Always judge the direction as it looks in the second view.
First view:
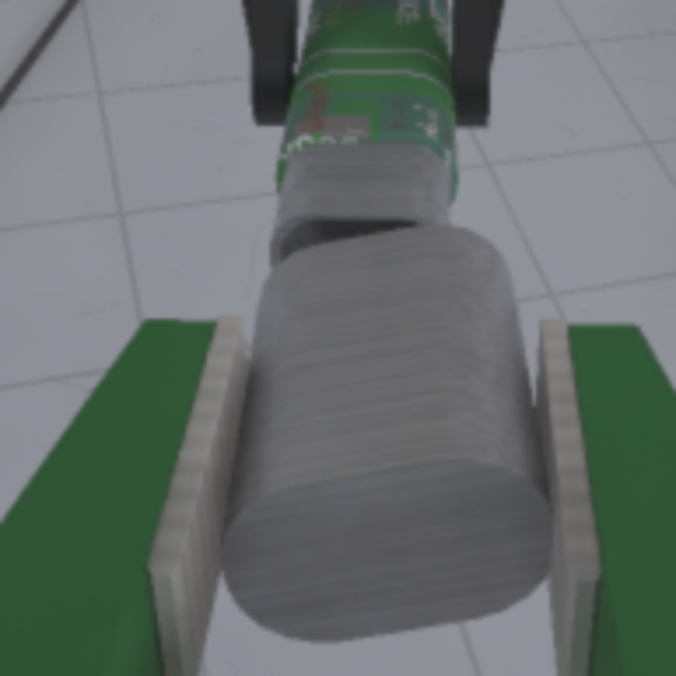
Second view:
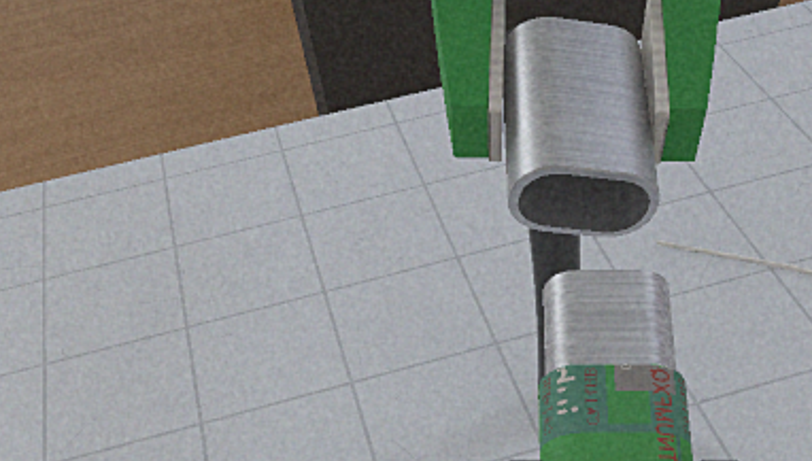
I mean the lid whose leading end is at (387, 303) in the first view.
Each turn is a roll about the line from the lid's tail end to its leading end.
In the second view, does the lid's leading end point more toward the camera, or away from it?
toward

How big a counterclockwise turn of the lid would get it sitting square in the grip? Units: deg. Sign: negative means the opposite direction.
+11.2
